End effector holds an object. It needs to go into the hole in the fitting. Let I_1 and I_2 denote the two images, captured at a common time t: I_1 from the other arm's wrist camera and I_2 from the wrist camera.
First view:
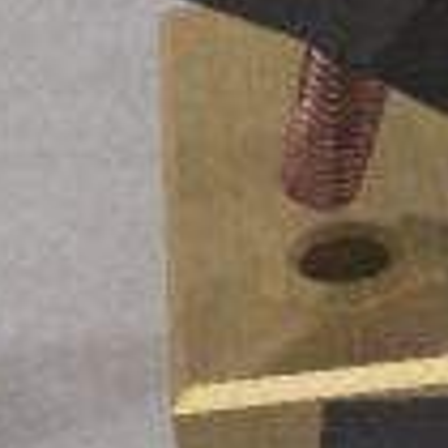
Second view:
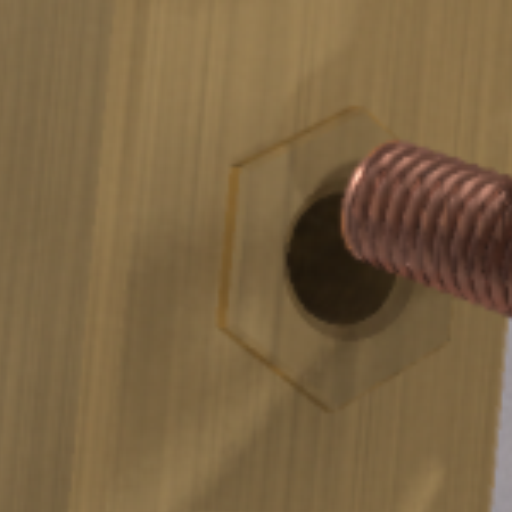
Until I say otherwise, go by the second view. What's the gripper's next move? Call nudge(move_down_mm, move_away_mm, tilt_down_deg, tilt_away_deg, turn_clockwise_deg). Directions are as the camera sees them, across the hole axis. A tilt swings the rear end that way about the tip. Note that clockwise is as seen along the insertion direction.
nudge(3.7, 1.5, -14, -16, 0)
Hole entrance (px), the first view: [344, 252]
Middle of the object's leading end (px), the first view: [316, 184]
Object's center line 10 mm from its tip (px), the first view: [340, 98]
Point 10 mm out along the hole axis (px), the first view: [333, 153]
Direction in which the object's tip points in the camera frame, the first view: [-0.23, 0.63, 0.74]
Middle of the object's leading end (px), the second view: [382, 200]
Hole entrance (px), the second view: [352, 259]
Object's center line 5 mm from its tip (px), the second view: [445, 223]
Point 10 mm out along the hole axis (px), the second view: [448, 265]
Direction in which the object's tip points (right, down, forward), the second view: [-0.82, -0.29, 0.49]
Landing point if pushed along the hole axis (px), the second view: [334, 199]
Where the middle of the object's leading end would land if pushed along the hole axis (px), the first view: [322, 234]
